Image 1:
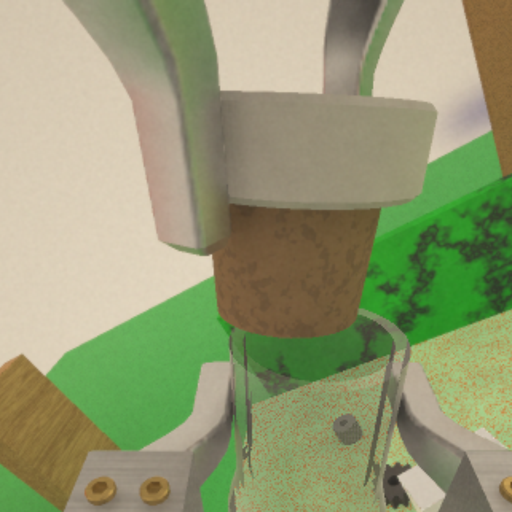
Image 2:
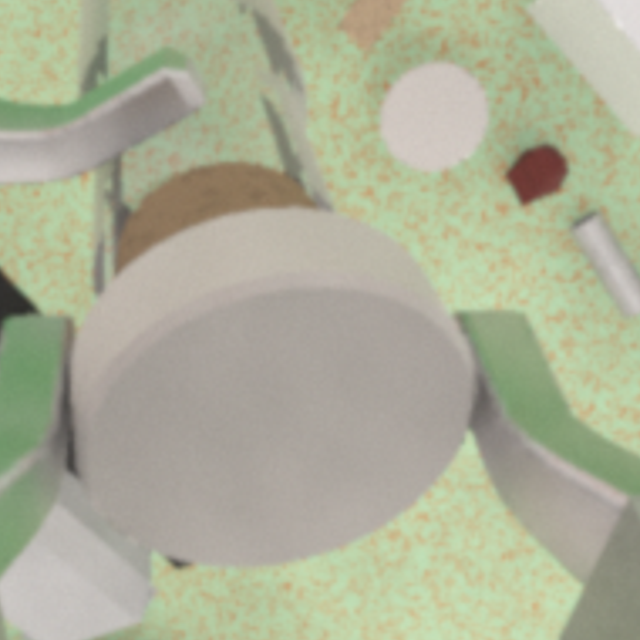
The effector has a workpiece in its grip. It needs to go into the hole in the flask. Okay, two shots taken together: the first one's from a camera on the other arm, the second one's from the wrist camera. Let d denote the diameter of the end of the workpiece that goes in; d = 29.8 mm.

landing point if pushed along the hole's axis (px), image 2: (217, 235)
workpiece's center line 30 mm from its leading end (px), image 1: (297, 133)
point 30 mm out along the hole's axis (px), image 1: (330, 174)
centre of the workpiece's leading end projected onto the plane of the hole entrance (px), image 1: (286, 331)
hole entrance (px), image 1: (318, 338)
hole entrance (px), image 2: (221, 277)
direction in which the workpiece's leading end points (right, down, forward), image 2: [-0.14, -0.66, 0.74]
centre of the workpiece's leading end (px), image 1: (287, 308)
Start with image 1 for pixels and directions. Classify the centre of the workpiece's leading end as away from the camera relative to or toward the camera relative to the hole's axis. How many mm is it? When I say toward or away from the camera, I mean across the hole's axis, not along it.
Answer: away, 3 mm
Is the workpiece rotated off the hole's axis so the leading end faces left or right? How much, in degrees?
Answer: left, 2°
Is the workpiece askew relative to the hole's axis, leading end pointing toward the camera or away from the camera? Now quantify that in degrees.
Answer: toward, 4°
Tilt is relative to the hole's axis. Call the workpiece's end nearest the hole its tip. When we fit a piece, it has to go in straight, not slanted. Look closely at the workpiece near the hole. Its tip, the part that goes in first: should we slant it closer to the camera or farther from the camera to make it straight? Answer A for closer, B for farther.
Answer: B
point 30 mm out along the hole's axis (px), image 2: (248, 429)
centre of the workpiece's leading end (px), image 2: (221, 257)
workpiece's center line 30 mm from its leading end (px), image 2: (271, 416)
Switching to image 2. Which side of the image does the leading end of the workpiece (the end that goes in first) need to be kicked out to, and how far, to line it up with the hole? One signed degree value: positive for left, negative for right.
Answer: -4°
